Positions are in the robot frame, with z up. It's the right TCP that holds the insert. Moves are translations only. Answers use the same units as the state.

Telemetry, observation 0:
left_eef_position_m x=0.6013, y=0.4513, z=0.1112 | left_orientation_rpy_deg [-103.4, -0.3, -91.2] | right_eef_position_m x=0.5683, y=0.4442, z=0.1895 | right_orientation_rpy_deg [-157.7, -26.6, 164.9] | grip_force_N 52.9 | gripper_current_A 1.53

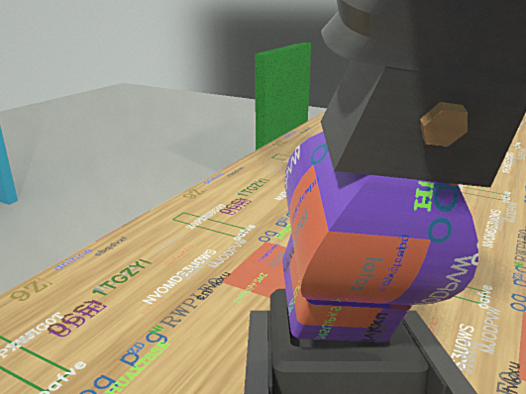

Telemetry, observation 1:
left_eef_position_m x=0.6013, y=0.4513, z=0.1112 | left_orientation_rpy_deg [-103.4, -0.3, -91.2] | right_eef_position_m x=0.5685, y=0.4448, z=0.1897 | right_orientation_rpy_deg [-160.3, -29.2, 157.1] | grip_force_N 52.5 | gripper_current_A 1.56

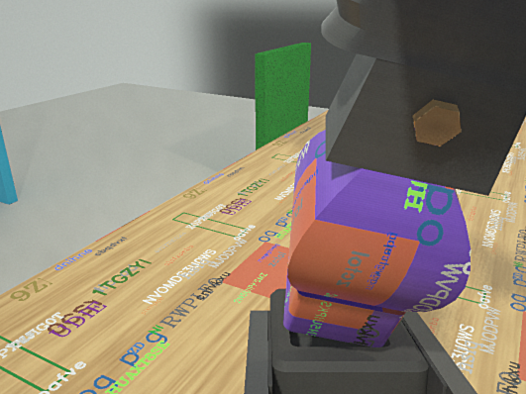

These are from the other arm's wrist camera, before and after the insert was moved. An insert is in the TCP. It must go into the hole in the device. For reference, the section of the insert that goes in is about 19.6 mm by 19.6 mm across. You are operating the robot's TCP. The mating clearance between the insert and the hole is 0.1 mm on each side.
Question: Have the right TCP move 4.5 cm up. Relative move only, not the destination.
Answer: x=0.0000, y=0.0000, z=0.0450
